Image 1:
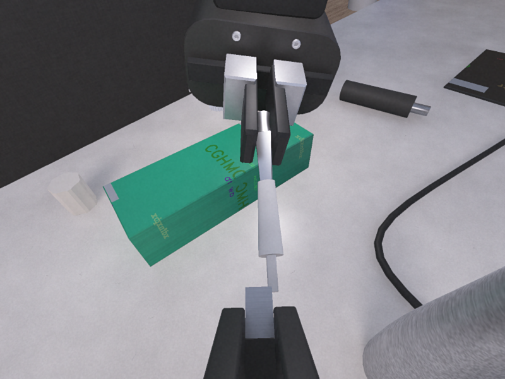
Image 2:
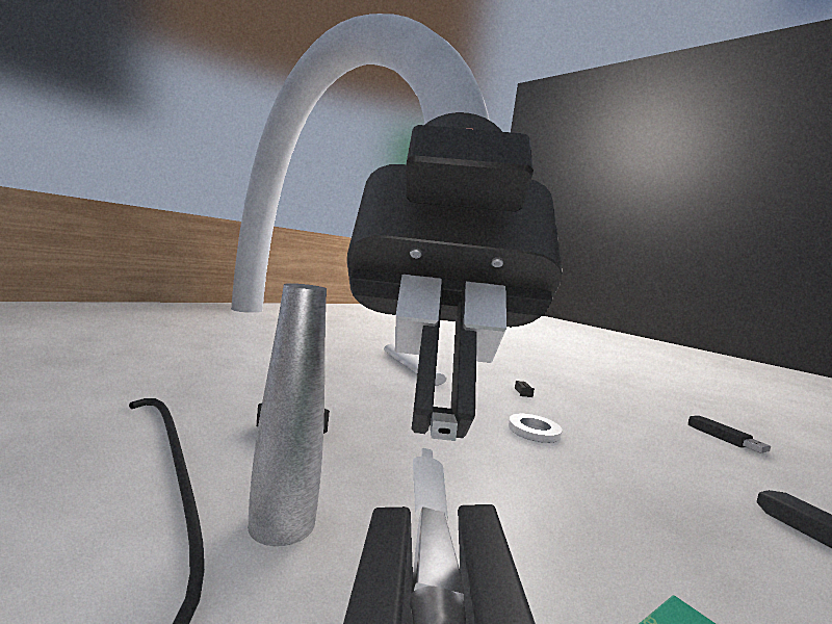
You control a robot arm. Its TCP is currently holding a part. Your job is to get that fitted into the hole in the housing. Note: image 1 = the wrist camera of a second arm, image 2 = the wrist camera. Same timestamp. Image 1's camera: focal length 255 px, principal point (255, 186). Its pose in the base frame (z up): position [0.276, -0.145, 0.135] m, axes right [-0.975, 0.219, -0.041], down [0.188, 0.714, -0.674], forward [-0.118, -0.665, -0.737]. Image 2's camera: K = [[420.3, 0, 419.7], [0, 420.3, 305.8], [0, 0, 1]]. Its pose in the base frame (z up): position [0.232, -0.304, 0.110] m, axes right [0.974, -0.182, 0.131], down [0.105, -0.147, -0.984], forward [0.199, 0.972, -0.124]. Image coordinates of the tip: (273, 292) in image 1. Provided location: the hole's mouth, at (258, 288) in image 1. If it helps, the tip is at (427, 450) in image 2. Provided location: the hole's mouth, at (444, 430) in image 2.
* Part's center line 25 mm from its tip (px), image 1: (269, 225)
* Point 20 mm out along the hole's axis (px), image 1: (257, 230)
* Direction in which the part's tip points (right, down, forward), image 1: [0.03, 0.83, -0.56]
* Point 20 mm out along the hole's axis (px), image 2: (448, 448)
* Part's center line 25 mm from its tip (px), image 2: (429, 479)
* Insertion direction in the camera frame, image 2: [0.00, 0.04, 1.00]
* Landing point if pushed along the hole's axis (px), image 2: (427, 450)
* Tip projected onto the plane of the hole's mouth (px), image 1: (273, 292)
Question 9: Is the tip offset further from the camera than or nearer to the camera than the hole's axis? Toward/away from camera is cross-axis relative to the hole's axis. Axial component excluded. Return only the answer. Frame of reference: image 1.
Further
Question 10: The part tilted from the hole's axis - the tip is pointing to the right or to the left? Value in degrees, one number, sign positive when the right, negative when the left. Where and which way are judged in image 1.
0.4
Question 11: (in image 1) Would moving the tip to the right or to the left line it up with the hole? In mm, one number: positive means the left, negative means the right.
5
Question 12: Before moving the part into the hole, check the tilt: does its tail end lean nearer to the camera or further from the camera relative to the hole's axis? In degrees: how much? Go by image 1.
Further, 0.8 degrees
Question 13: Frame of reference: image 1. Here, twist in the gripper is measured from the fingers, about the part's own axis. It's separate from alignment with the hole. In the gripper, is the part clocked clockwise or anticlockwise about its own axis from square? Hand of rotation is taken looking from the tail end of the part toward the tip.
Clockwise
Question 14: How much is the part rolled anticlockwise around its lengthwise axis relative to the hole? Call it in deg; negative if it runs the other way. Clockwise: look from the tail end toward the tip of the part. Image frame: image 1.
-7.4
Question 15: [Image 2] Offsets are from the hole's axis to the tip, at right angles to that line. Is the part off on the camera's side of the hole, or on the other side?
the other side
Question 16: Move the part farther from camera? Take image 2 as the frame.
No
